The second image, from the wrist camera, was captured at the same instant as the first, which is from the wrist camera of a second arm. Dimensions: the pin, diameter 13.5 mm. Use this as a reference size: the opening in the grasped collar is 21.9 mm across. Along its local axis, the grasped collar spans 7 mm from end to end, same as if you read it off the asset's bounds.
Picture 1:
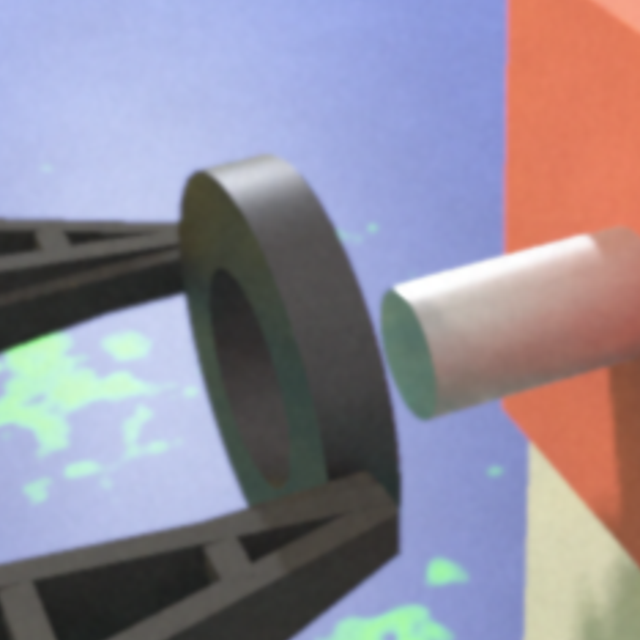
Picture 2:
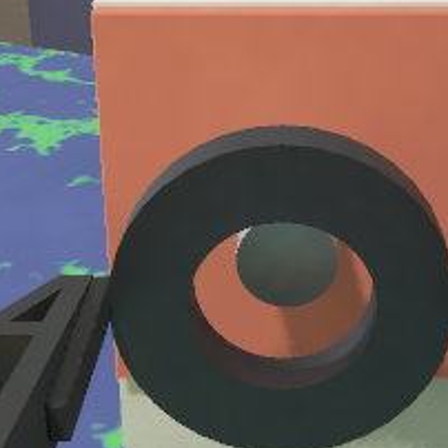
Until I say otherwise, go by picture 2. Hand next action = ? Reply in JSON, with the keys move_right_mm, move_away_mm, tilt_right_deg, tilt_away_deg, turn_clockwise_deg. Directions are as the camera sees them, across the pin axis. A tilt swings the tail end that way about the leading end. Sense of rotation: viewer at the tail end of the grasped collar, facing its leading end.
{"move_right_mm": 0.5, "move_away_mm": 2.1, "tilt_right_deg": 0, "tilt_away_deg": 0, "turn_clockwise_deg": 0}
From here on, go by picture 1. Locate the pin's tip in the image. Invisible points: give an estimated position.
(407, 355)
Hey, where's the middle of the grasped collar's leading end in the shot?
(315, 360)
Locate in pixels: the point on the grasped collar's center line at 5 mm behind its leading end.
(267, 373)
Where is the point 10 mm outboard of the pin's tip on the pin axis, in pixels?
(313, 381)
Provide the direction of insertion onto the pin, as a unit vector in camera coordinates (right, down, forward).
[0.93, -0.27, 0.25]
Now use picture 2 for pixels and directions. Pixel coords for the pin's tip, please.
(287, 262)
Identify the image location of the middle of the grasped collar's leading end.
(283, 280)
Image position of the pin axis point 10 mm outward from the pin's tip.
(286, 298)
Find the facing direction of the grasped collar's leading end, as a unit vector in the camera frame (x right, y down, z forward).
[0.00, -0.36, 0.93]
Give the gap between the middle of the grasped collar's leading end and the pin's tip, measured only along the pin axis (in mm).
9.5 mm
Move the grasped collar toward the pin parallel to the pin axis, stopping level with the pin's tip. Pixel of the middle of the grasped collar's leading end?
(283, 247)
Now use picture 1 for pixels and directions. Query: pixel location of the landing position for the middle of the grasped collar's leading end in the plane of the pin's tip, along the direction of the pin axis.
(404, 335)
